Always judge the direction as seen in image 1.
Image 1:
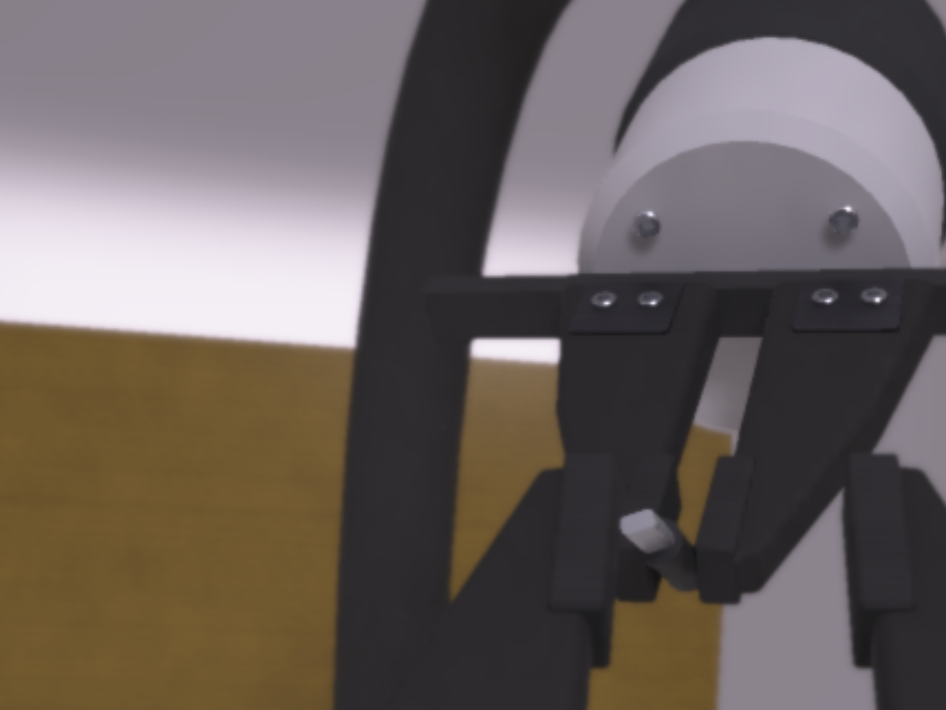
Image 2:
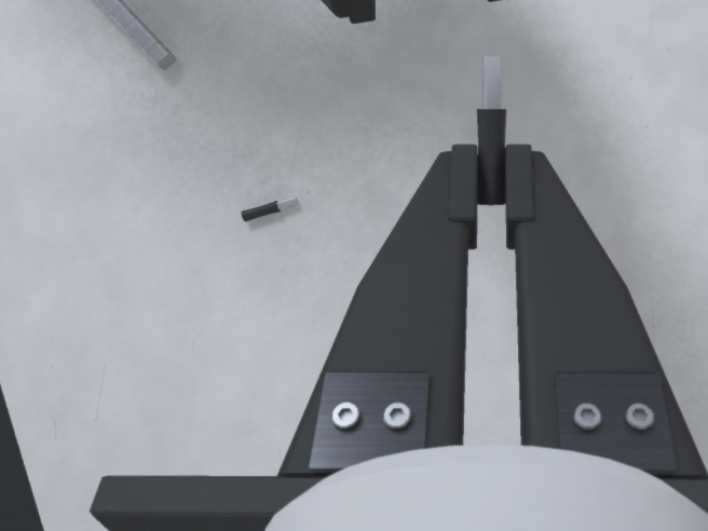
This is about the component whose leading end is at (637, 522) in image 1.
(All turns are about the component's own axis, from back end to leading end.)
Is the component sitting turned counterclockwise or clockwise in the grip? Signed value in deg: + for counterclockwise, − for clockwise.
19.7

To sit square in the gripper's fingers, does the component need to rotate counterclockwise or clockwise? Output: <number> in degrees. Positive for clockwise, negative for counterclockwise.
19.7
